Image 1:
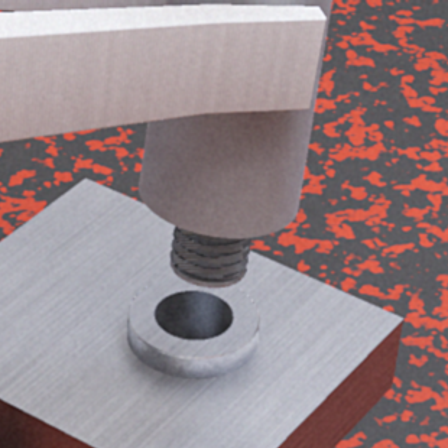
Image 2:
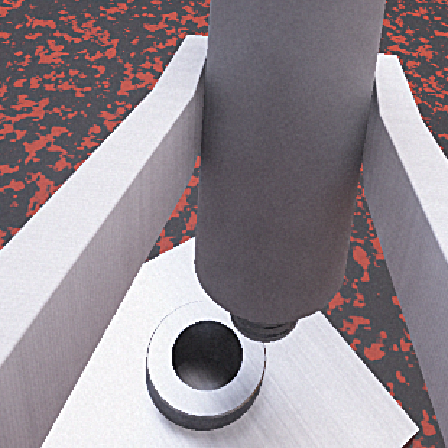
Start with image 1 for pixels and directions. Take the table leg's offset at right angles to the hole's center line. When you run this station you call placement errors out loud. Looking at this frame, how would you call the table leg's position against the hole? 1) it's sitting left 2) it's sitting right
2
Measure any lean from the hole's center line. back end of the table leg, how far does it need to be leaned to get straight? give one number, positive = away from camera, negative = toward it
-6°
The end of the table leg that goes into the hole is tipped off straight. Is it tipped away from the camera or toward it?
toward
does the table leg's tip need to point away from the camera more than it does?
yes
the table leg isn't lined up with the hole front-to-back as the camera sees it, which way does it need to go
back, away from the camera
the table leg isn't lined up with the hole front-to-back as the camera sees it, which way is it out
forward, toward the camera
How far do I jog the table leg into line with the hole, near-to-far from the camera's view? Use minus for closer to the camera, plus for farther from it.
+11 mm
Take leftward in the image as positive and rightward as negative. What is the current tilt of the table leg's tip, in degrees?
4°
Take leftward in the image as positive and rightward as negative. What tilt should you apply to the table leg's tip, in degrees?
-4°
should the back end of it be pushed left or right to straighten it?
left
